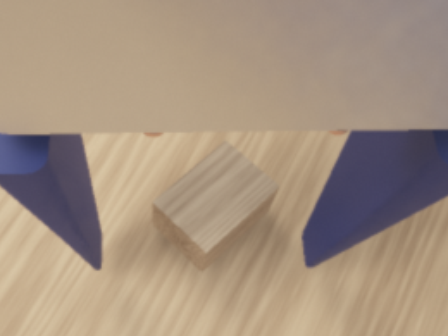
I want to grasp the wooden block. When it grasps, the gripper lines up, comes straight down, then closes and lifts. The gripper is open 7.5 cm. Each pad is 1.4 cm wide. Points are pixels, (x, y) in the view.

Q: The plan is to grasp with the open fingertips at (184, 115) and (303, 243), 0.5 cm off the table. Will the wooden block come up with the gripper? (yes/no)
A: yes
